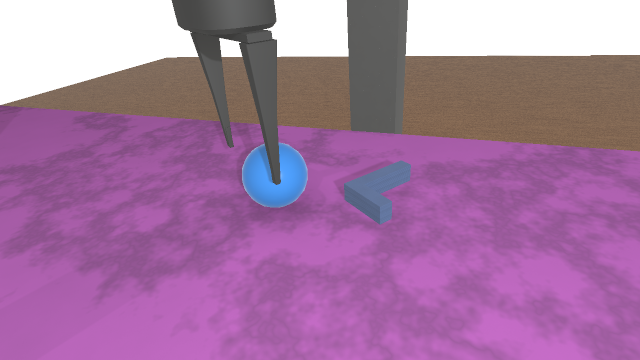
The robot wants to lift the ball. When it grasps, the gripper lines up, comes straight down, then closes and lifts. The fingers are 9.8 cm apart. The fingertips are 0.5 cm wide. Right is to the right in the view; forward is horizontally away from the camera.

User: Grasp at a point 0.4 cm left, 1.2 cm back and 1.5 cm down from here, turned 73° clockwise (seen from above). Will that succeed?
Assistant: No
